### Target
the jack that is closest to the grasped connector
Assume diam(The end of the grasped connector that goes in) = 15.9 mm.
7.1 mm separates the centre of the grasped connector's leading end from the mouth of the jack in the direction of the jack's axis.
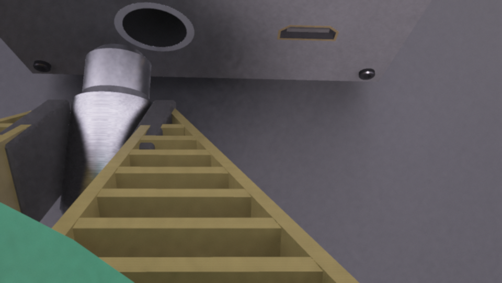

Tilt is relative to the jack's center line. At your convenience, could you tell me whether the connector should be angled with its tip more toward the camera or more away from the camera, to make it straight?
Away
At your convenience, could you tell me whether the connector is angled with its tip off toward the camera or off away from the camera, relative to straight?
Toward
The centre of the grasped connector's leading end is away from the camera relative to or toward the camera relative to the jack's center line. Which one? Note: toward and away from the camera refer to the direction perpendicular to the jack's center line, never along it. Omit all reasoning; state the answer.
away
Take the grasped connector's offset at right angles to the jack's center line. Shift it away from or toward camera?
Toward
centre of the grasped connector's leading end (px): (120,54)
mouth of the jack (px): (155,28)
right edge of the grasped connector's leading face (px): (142,57)
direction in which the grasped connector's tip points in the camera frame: [0.00, -0.97, 0.24]
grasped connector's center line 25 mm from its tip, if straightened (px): (106,145)
